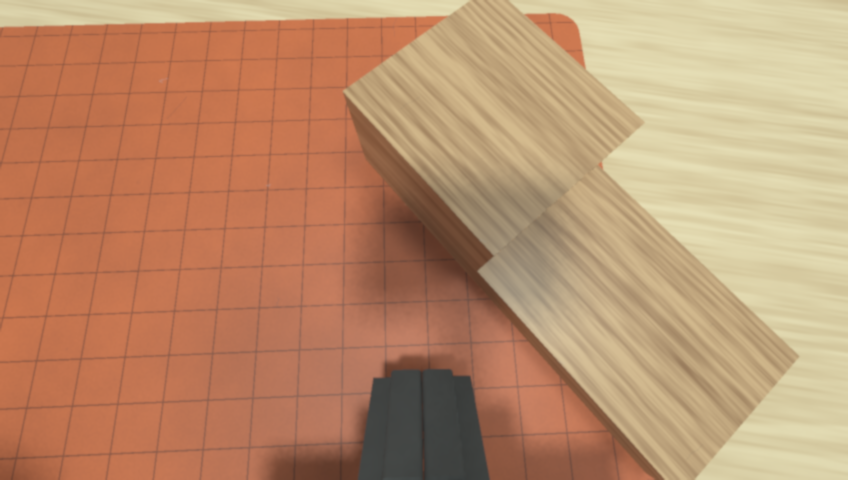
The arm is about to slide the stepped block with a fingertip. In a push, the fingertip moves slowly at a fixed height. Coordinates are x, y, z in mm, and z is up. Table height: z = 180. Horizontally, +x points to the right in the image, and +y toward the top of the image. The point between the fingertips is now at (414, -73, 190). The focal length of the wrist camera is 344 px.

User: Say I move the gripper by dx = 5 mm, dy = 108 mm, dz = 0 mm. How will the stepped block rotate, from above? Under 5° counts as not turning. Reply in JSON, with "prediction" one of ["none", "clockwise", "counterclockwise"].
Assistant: {"prediction": "clockwise"}
